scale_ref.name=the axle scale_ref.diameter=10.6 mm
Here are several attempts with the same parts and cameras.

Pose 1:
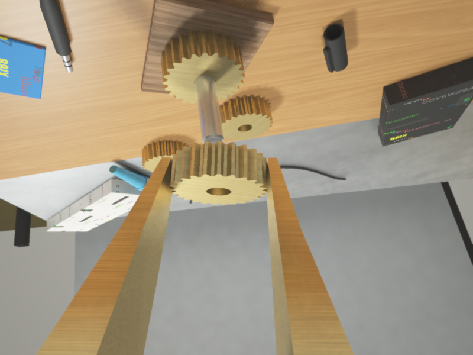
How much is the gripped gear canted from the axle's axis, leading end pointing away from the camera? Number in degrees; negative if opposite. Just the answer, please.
3

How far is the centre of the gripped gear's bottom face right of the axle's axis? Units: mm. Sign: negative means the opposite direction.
2

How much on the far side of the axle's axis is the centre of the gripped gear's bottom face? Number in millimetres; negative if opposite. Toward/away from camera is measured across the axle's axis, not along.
-5
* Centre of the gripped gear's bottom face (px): [219, 162]
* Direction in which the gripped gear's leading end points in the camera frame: [0.01, -0.94, 0.35]

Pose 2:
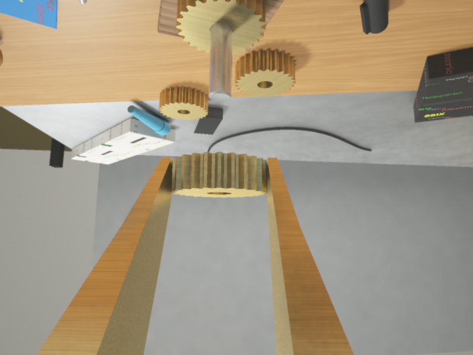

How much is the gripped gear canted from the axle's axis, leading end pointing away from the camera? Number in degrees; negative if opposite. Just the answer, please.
0

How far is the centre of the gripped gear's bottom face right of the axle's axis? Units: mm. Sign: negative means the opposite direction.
0

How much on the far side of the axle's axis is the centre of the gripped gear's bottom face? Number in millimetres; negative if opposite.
2
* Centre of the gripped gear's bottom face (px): [219, 162]
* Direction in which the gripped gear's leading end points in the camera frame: [0.01, -0.99, 0.15]

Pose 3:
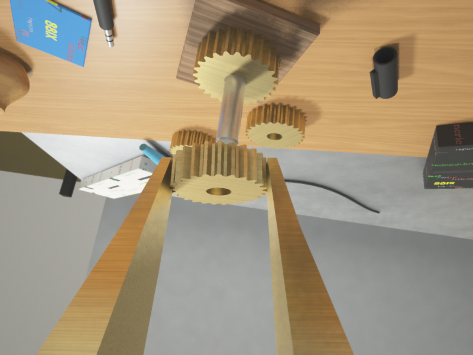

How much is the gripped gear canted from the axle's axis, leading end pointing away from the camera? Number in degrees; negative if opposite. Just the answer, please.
3

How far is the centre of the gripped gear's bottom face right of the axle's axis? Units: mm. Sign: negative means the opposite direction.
-2

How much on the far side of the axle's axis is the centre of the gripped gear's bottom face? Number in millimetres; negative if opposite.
0
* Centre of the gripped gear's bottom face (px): [219, 162]
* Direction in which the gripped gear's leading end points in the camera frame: [0.01, -0.94, 0.35]
